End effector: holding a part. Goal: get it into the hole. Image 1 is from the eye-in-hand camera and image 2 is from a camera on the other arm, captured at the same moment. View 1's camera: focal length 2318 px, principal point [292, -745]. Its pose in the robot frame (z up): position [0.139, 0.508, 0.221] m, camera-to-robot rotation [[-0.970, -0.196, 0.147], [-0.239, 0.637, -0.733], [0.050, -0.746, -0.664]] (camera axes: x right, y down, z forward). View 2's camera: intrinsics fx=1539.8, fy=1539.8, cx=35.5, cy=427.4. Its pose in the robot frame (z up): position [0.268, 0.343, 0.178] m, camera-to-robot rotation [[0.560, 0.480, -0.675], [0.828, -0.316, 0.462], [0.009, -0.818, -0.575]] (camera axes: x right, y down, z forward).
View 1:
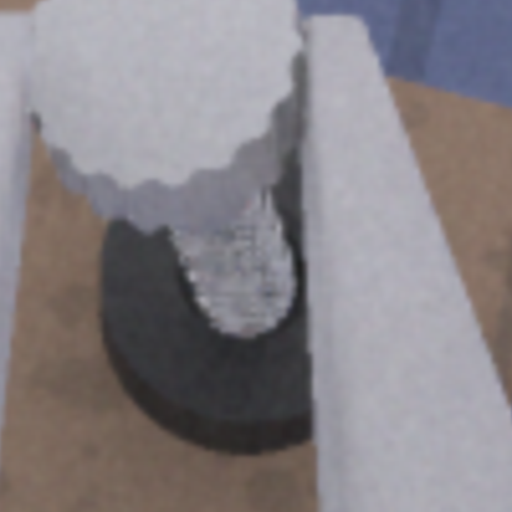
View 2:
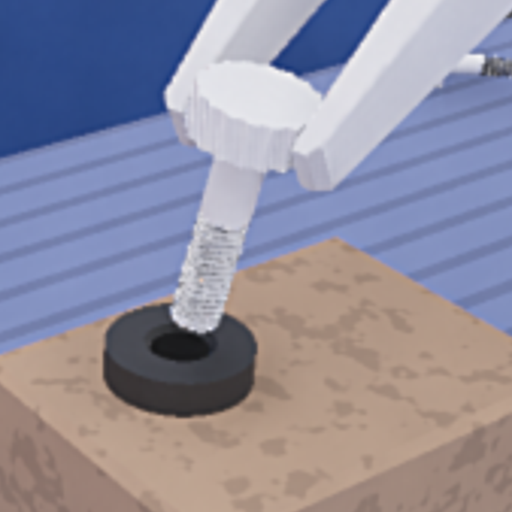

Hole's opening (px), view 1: [248, 267]
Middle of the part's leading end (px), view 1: [247, 286]
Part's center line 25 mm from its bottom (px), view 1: [176, 91]
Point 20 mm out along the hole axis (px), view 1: [261, 102]
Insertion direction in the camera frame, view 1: [-0.05, 0.75, 0.66]
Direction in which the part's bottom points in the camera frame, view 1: [0.13, 0.71, 0.69]
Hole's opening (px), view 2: [180, 341]
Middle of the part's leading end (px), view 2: [194, 317]
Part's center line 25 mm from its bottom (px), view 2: [249, 133]
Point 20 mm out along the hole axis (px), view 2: [191, 188]
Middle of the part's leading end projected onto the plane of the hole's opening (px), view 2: [192, 334]
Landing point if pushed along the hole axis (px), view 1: [245, 304]
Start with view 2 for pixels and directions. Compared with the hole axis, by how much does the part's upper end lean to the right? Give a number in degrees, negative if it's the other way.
10
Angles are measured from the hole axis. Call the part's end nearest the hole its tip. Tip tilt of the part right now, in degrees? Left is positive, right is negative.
+10°
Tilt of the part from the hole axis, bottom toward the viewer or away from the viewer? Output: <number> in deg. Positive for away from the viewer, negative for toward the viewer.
4
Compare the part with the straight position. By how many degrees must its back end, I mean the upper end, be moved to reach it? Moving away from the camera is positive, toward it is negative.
+4°
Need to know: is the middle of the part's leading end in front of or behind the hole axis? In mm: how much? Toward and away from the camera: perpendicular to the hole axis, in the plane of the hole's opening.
Behind, 1.8 mm
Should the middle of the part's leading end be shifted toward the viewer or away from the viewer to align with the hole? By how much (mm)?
Toward, 1.8 mm
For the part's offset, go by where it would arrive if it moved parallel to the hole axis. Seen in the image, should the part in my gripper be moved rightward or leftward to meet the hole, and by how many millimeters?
Leftward, 1.4 mm
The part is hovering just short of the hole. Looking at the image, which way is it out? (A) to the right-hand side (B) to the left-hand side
A
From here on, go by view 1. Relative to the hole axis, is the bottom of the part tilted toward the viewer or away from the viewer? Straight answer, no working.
Away
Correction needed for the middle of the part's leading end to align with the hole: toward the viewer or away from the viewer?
Away
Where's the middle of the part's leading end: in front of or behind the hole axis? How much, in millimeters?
In front, 2.3 mm
